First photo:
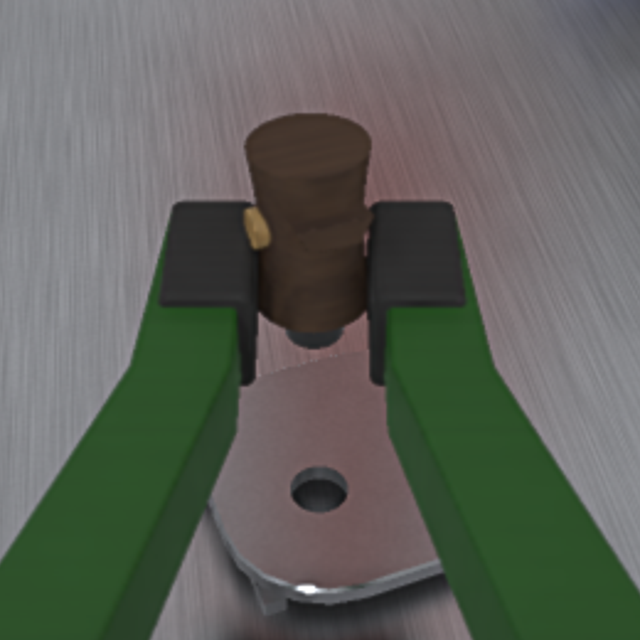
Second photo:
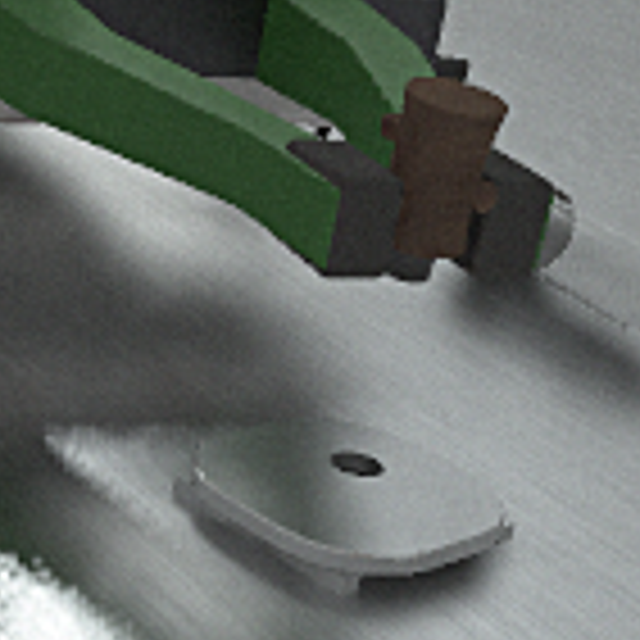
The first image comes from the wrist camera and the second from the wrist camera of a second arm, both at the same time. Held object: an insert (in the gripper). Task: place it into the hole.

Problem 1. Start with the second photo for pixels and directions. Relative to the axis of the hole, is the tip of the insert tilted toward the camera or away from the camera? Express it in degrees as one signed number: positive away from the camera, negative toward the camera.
4

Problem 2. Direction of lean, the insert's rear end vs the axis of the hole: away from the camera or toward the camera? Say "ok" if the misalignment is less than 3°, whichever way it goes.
Toward

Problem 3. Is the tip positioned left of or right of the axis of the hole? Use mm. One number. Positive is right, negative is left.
0.7

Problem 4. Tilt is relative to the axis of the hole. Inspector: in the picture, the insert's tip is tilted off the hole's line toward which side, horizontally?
Left

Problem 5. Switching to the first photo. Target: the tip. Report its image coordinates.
(314, 331)

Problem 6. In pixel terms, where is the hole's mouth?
(319, 489)

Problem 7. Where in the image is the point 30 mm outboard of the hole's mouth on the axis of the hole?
(319, 330)

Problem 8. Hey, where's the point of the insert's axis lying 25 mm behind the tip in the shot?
(308, 149)

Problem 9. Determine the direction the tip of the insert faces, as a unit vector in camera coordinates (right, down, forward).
[0.03, 0.80, 0.60]

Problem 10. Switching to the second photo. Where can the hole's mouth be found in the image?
(357, 464)

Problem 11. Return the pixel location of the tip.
(404, 272)

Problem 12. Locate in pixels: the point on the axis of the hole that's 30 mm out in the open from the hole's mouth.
(399, 266)

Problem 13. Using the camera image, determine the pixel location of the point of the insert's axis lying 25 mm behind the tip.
(455, 100)

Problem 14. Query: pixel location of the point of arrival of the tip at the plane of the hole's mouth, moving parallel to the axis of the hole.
(362, 465)

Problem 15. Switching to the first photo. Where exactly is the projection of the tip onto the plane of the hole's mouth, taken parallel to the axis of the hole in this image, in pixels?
(315, 486)
